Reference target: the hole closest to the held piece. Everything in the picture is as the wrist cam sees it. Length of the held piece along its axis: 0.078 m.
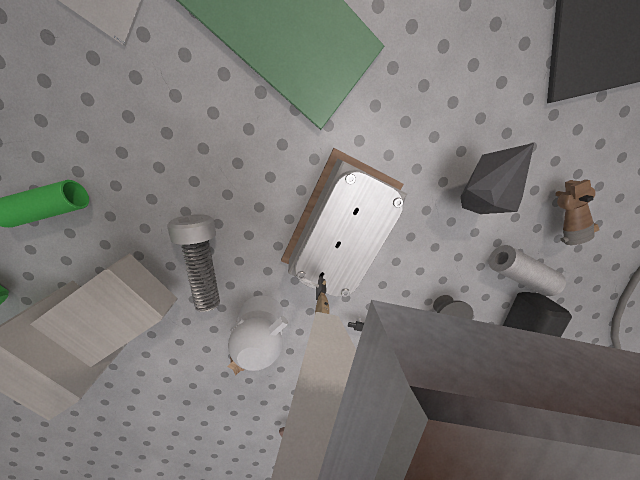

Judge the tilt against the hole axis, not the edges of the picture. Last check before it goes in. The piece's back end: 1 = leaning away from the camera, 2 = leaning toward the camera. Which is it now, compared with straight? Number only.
2
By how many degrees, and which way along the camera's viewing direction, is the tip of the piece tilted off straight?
7° away from the camera
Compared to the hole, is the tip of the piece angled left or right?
Right.
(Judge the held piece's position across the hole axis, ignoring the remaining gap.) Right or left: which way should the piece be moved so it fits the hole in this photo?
right
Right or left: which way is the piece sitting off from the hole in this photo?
left
